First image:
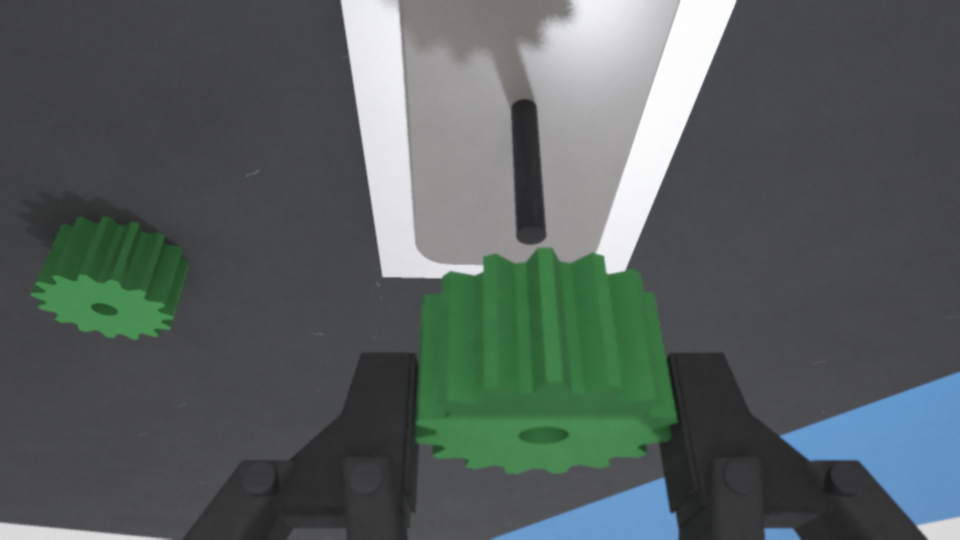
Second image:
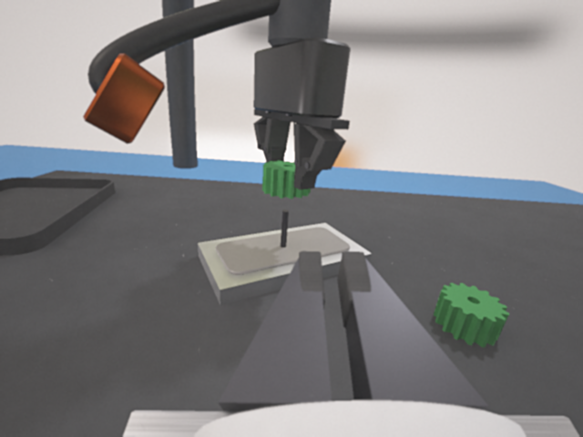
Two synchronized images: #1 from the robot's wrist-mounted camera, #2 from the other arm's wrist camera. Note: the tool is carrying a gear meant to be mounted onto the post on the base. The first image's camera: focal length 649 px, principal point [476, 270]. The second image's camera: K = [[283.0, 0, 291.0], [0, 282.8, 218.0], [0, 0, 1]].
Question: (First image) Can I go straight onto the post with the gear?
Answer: Yes. It's lined up and straight, so guide it straight on.
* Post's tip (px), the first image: [531, 236]
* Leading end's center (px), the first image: [536, 315]
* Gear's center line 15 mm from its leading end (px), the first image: [541, 393]
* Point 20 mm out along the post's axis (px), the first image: [536, 325]
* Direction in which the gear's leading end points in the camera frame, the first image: [0.00, -0.83, 0.56]
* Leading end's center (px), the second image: [286, 191]
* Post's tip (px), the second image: [285, 210]
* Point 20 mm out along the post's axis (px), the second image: [287, 189]
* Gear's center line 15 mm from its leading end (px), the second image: [287, 174]
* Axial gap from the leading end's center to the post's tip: 18.2 mm
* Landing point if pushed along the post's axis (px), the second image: [285, 210]
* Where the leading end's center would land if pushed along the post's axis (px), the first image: [531, 234]
